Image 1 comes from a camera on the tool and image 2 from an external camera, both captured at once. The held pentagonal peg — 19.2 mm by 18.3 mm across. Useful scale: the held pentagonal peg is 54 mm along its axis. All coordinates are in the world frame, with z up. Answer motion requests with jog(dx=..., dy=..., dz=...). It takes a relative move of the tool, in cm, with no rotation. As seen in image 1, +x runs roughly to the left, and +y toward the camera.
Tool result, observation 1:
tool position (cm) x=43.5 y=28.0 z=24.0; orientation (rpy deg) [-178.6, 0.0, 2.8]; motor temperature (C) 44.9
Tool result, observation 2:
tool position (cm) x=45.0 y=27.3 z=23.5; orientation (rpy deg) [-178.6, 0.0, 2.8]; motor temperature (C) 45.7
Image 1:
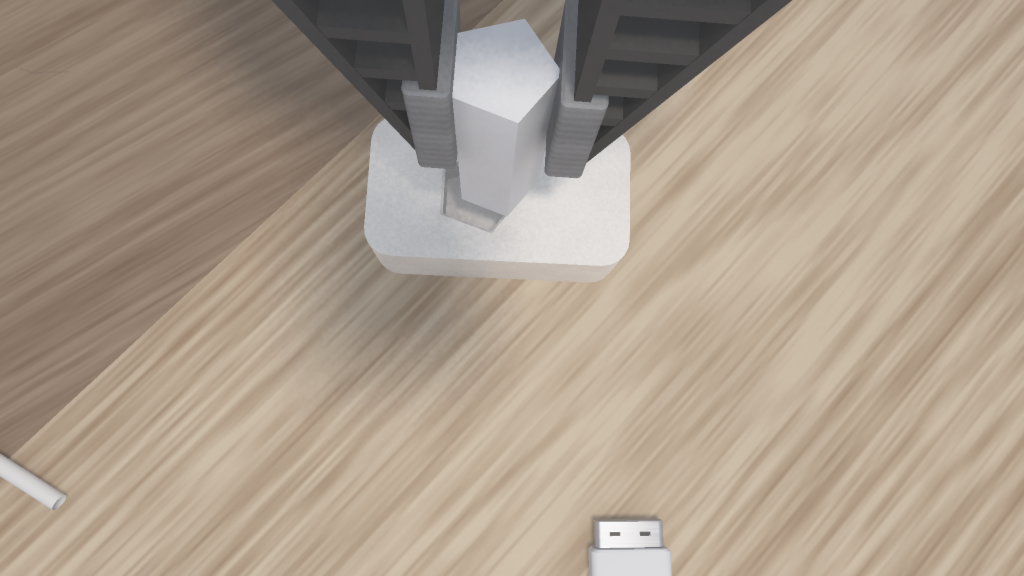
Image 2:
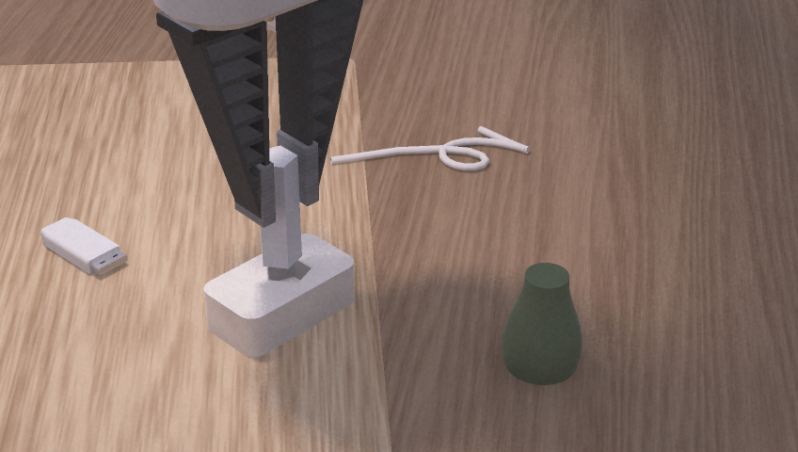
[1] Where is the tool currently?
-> x=45.0 y=27.3 z=23.5
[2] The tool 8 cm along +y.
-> jog(dx=0.0, dy=8.0, dz=0.0)
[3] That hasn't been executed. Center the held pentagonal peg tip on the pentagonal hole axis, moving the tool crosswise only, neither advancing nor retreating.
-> jog(dx=0.4, dy=0.0, dz=0.0)
